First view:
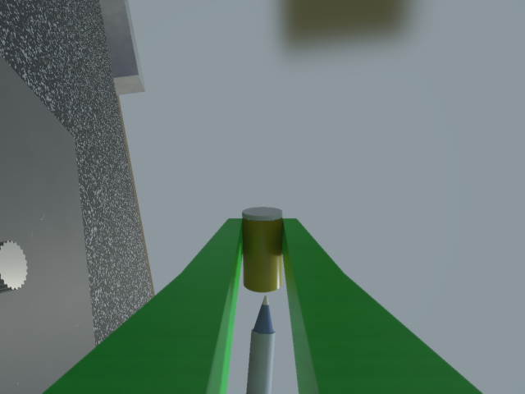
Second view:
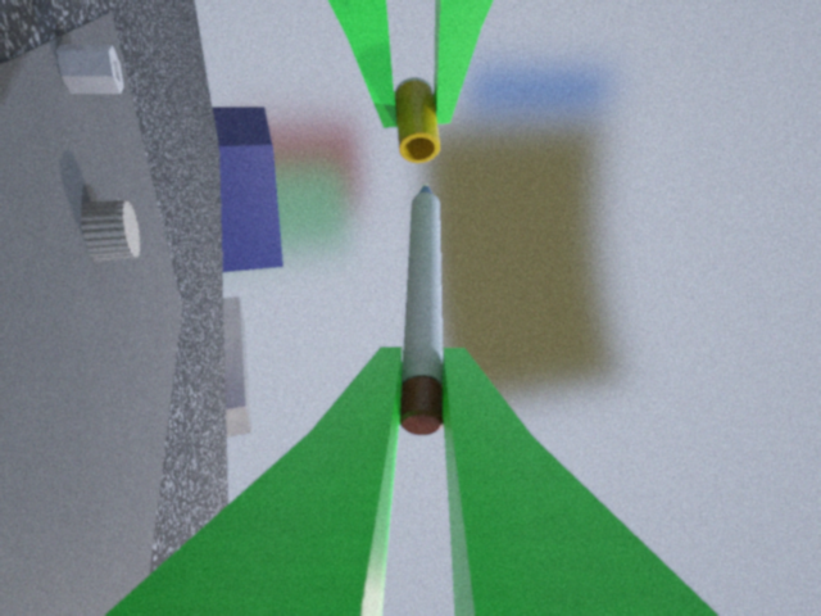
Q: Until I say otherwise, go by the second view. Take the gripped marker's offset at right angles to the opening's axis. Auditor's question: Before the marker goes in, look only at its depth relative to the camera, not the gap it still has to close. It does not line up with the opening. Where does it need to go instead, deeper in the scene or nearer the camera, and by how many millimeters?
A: Nearer the camera, 11 mm
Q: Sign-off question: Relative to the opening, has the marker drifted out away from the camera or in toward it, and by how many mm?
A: Out away from the camera, 11 mm
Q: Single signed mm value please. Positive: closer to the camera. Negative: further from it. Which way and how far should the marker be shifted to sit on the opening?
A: 11
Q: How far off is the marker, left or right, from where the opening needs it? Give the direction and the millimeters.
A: 1 mm right
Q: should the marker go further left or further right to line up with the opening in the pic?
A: further left
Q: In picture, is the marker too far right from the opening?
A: Yes
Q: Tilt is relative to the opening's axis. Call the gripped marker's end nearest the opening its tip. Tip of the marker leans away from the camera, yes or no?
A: Yes
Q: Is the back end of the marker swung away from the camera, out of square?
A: No
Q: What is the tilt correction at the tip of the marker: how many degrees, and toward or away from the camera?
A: 19° toward the camera
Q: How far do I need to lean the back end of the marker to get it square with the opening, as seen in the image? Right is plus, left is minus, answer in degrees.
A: 4°
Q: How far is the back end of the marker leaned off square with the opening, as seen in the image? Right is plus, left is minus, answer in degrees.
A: -4°
